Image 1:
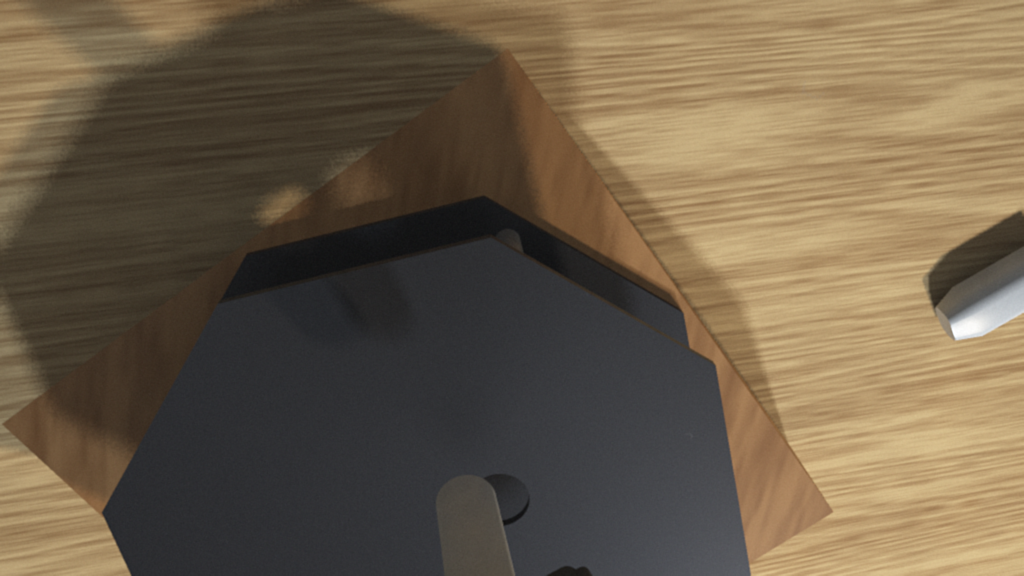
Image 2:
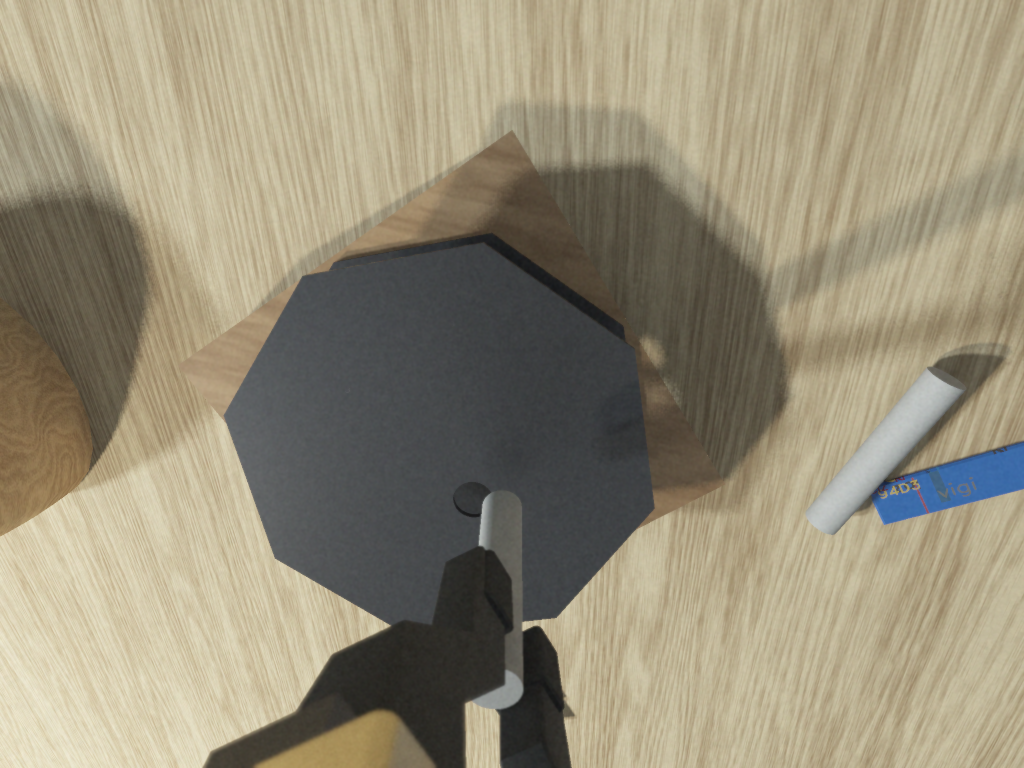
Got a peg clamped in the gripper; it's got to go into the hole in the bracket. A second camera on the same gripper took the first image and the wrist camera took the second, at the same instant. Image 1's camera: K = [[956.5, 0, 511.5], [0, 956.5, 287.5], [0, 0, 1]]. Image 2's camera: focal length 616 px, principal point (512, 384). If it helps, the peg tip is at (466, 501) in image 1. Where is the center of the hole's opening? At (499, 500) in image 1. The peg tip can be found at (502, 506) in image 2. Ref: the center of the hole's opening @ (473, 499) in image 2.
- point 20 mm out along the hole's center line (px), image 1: (505, 567)
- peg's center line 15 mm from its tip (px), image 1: (475, 551)
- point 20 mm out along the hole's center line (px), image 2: (464, 538)
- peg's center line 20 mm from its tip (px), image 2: (499, 556)
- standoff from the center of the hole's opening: 14 mm
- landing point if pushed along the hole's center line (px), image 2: (505, 482)
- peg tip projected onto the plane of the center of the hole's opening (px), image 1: (464, 459)
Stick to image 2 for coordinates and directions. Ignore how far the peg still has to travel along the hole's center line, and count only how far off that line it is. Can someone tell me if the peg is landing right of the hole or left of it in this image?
It's landing right of it.
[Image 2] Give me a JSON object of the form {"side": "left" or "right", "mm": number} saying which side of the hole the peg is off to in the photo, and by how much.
{"side": "right", "mm": 8}
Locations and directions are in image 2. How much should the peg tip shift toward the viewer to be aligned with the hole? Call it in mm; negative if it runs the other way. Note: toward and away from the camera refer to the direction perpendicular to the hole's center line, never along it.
-7
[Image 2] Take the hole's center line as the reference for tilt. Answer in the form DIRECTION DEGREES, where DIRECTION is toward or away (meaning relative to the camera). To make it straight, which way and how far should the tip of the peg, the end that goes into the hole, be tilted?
away 4
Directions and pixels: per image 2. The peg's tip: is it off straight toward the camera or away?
Toward, by 4°.
